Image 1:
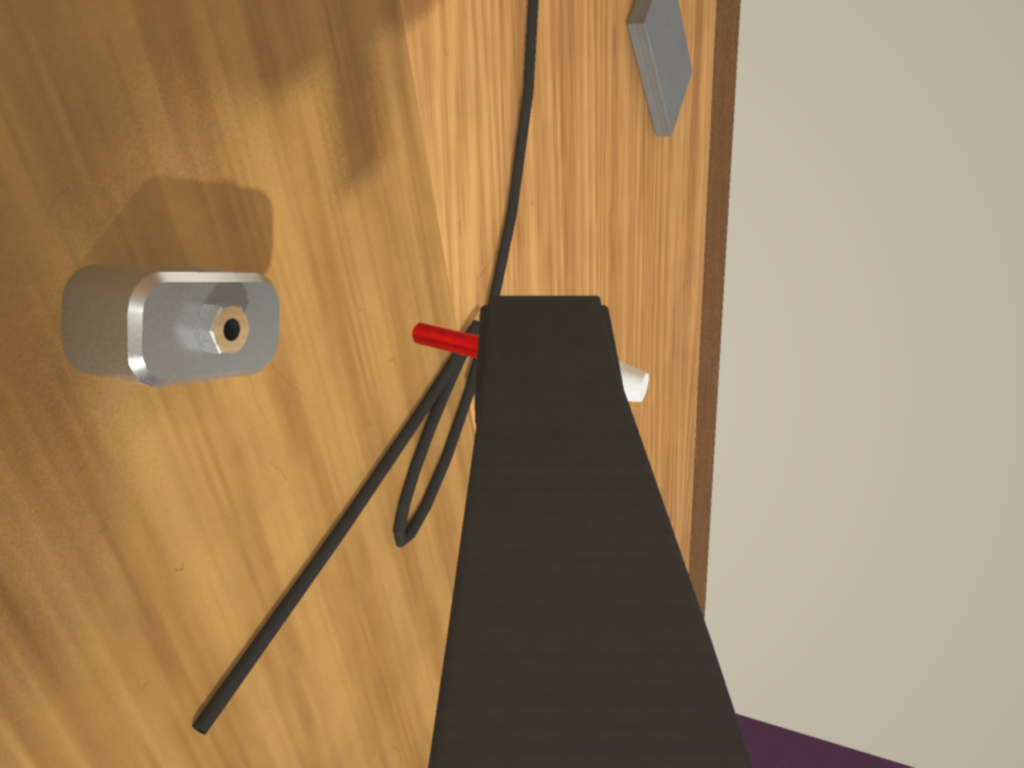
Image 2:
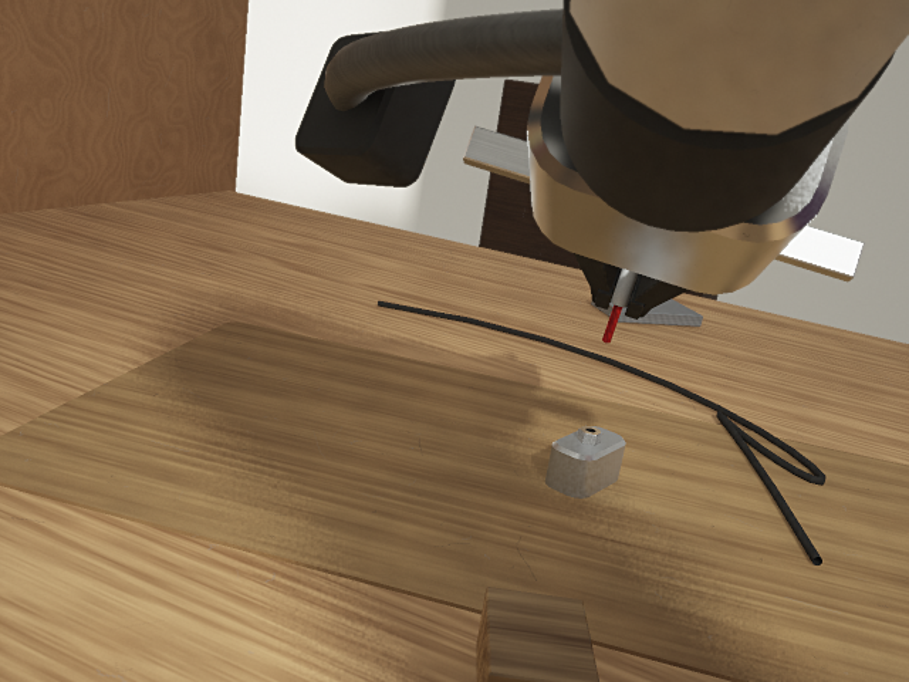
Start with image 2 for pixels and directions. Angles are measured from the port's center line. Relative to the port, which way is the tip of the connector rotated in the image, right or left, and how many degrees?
Left, 7.2 degrees
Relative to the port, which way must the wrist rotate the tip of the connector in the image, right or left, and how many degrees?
Right, 7.2 degrees
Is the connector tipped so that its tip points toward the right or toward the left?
Its tip points toward the left.
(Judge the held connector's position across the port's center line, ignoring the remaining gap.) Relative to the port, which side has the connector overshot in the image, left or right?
Left
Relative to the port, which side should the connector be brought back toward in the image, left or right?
Right
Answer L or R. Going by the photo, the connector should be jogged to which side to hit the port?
R
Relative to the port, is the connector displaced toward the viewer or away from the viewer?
Away from the viewer
